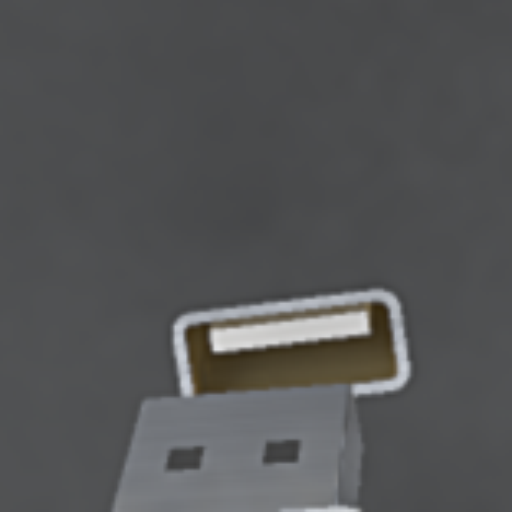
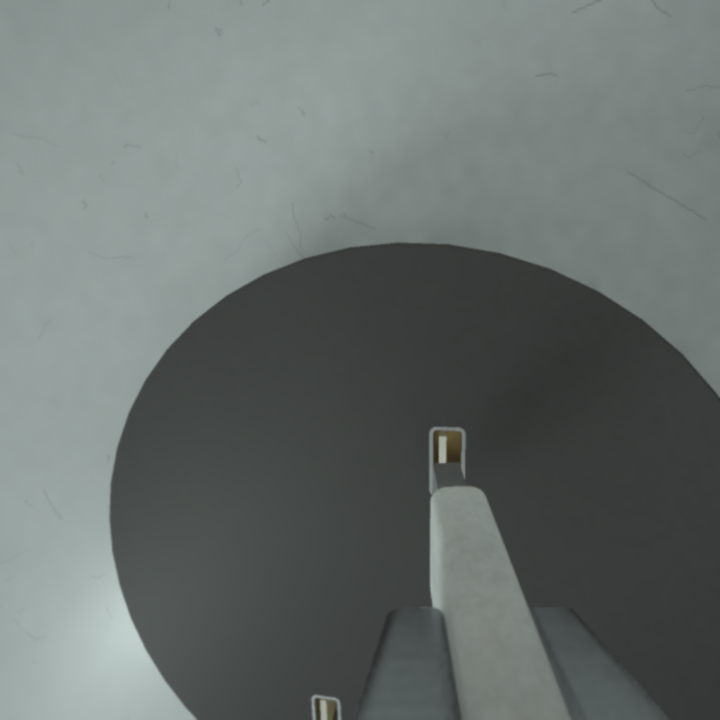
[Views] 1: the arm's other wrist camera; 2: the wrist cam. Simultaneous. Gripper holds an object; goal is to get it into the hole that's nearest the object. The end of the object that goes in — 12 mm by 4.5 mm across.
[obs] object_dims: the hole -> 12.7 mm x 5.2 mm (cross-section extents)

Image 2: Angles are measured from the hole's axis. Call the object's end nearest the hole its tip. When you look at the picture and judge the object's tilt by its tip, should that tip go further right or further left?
The tip should go further right.
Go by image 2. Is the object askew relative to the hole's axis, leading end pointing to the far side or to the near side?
Near side
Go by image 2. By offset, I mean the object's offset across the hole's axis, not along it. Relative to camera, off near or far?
Far
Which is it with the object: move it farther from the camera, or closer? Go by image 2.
Move it closer to the camera, 2 mm.
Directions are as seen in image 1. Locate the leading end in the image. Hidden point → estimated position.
x=253, y=422
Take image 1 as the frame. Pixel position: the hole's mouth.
x=291, y=351
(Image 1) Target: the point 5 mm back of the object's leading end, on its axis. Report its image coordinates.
x=241, y=482
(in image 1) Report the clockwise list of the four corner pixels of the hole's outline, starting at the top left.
x=181, y=324, x=388, y=298, x=400, y=379, x=194, y=404
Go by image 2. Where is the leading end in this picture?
x=445, y=493
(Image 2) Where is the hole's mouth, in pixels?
x=447, y=462
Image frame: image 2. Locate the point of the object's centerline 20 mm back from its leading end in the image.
x=466, y=583
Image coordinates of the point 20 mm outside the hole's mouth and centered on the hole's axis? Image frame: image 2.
x=445, y=522
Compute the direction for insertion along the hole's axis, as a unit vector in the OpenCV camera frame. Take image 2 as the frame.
[0.17, -0.20, 0.96]
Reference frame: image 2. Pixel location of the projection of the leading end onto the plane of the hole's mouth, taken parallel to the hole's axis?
x=446, y=471
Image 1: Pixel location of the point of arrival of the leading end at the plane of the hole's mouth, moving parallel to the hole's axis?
x=263, y=352
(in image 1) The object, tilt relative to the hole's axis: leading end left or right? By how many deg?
2° right
